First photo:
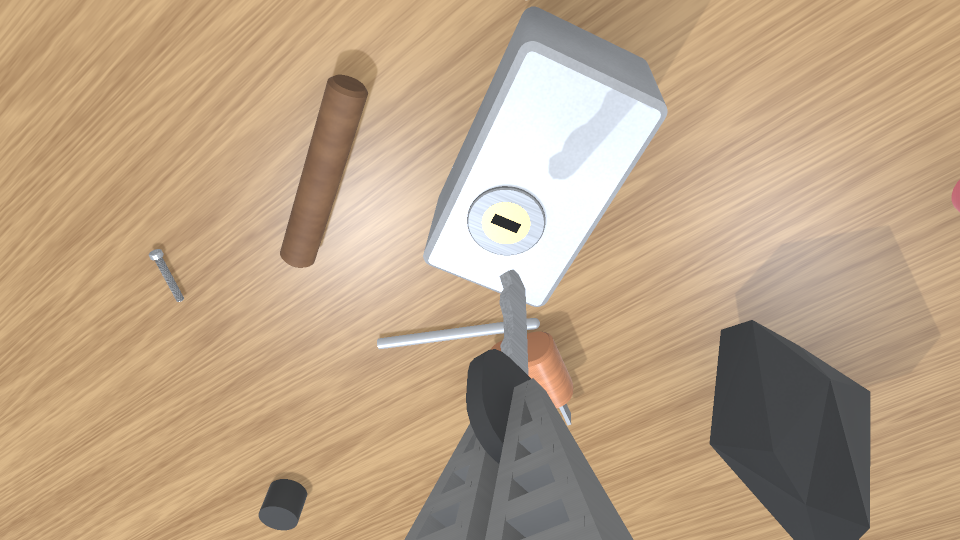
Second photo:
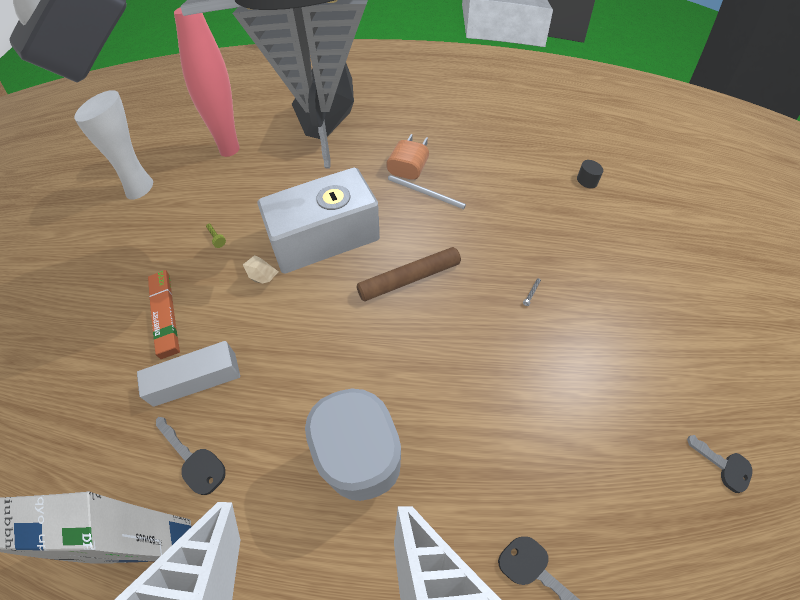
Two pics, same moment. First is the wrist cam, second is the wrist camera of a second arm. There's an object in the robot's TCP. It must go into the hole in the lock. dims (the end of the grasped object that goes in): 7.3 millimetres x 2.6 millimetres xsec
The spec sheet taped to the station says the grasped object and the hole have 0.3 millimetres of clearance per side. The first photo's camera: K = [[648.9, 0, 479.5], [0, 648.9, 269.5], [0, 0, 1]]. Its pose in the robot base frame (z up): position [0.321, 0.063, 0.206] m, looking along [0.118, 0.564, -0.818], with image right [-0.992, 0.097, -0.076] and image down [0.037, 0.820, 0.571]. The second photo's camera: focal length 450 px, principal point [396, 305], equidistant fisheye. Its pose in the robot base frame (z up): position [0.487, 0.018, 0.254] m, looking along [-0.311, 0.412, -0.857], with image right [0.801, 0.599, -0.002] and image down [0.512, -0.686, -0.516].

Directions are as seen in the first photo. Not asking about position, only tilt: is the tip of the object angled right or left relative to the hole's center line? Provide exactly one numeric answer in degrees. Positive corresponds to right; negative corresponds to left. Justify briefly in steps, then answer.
Tip at [512, 274]
30 mm back along its center line: [512, 359]
If it were straight, that would be at [506, 358]
The difference has a component of 5.9 px right
At about 4.82 px/mm, that's 5.9 / 4.82 = 1.2 mm
Its tail end leans asin(1.2 / 30) = 2° that way, so its tip points left
=> -2
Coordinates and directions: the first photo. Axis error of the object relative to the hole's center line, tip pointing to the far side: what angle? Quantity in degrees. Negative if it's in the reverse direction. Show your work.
If it were straight, the object would be seen about 35° from end-on
It's seen about 36° from end-on
Its tail end leans 36 - 35 = 1° to the far side, so its tip points to the near side
=> -1
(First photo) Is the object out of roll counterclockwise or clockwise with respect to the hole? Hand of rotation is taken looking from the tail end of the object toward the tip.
clockwise
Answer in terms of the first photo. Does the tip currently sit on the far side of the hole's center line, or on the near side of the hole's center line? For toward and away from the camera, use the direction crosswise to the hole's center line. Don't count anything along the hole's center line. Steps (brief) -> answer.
The first photo: tip at [512, 274], hole at [505, 223]
The second photo: tip at [327, 167], hole at [333, 196]
Let g be the gap along the axis, d the offset away from the first photo's camera, and s the offset to the right in the first photo
s ≈ 2.5 mm
In the first photo it looks 12.4 mm out along the axis: 0.51 g + 0.86 d - 0.01 s = 12.4
In the second photo it looks -0.4 mm across the axis (right is positive): 0.83 d - 0.56 s = -0.4
Solving: g = 22.3 mm, d = 1.2 mm
=> far side
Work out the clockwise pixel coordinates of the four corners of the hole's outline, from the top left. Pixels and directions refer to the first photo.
[495, 213], [521, 224], [516, 233], [490, 222]
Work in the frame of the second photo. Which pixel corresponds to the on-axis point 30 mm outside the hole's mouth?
[327, 160]
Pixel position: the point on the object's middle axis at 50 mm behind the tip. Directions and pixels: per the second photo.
[316, 95]
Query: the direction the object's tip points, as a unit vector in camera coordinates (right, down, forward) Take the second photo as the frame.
[0.02, 0.55, 0.84]
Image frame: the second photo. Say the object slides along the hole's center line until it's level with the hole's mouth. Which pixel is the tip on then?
[332, 193]
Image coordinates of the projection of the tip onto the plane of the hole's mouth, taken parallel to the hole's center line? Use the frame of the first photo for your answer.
[514, 227]
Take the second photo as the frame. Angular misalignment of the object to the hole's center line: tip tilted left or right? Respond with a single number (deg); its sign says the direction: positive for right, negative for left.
+1
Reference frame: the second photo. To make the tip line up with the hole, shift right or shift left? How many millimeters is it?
right, 0.4 mm
